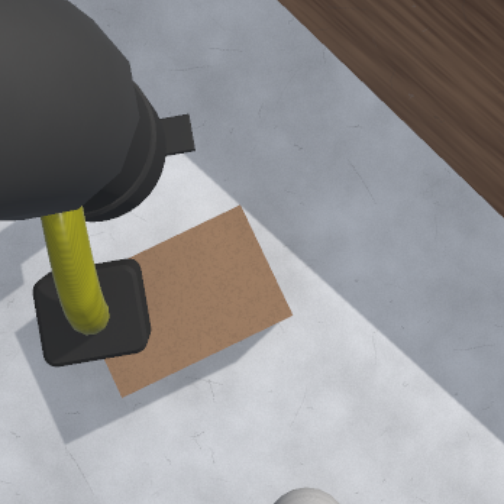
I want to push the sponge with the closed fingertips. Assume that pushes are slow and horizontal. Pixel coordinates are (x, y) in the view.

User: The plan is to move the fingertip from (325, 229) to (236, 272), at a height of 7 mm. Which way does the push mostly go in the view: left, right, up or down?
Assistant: left

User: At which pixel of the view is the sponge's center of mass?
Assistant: (183, 299)

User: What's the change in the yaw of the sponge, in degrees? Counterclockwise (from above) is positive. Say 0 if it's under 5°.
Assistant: 0
